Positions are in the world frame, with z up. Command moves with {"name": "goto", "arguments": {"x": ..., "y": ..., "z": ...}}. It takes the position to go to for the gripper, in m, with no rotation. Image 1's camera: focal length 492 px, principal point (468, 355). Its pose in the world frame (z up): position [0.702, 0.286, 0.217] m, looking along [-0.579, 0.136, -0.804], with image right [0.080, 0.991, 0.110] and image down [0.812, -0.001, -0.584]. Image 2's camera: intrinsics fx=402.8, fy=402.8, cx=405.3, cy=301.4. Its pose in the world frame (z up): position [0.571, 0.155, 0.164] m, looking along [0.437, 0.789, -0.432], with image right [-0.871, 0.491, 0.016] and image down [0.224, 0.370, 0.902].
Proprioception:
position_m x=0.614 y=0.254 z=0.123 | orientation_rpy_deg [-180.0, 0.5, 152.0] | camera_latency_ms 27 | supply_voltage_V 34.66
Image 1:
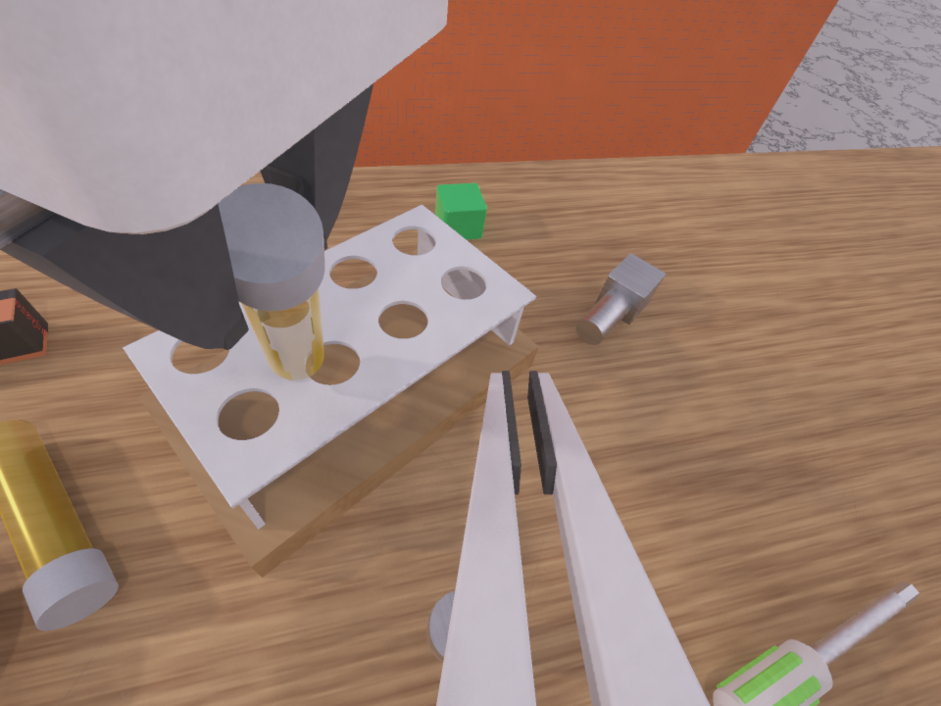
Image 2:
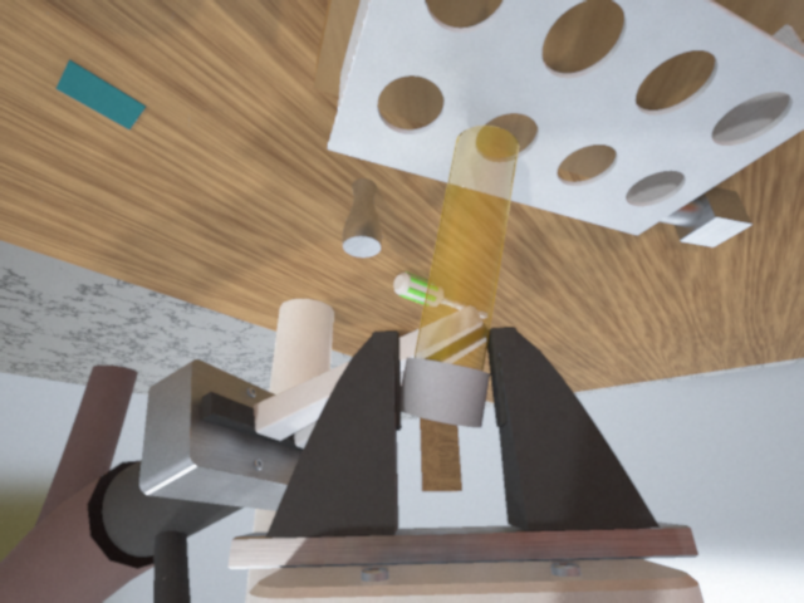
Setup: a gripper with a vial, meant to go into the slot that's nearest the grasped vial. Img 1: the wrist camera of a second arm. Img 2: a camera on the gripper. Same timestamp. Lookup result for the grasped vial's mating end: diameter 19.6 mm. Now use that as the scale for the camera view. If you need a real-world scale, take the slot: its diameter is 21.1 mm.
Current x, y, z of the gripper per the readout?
x=0.614 y=0.254 z=0.123
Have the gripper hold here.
{"name": "goto", "arguments": {"x": 0.614, "y": 0.254, "z": 0.123}}
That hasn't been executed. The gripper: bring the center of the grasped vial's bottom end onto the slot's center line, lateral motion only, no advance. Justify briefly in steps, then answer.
Now at x=0.614 y=0.254 z=0.123
Move by x=-0.004 y=0.011 z=0.000
x: 0.614 - 0.004 = 0.610
y: 0.254 + 0.011 = 0.265
z: 0.123 + 0.000 = 0.123
Answer: {"name": "goto", "arguments": {"x": 0.610, "y": 0.265, "z": 0.123}}
